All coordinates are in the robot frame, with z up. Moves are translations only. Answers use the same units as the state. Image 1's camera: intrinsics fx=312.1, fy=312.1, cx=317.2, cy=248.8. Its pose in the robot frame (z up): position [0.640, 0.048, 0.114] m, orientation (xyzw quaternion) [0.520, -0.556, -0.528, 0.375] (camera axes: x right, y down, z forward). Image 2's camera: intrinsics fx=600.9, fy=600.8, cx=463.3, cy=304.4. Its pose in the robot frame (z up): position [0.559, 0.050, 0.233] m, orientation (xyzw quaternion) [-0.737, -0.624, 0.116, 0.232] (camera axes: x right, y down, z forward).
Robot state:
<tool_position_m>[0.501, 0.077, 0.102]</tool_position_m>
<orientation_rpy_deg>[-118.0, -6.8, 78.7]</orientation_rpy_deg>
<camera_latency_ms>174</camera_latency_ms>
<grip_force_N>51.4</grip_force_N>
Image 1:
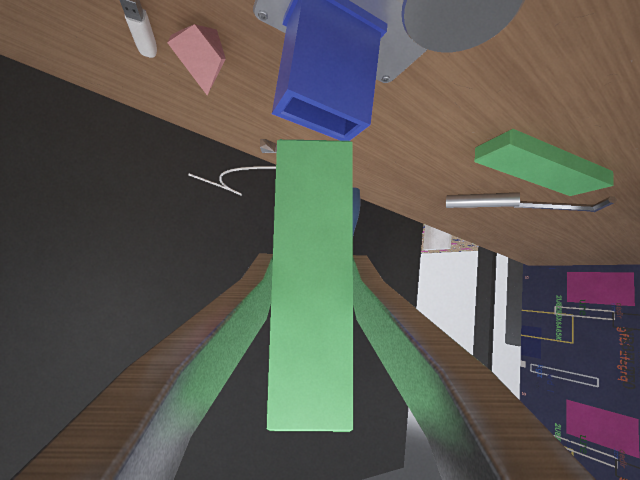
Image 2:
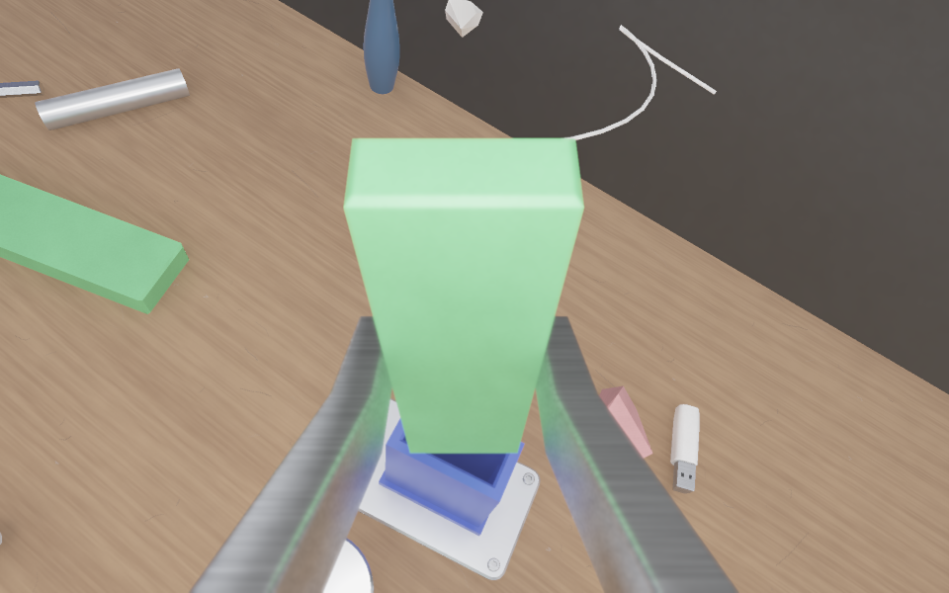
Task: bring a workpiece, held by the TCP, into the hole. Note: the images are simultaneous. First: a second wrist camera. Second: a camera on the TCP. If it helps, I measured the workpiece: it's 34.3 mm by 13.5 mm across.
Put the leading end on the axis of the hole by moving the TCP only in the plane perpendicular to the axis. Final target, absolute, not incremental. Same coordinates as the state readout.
[0.500, 0.076, 0.102]

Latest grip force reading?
51.4 N

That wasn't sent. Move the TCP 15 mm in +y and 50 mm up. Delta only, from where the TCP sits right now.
[0.000, 0.015, 0.050]
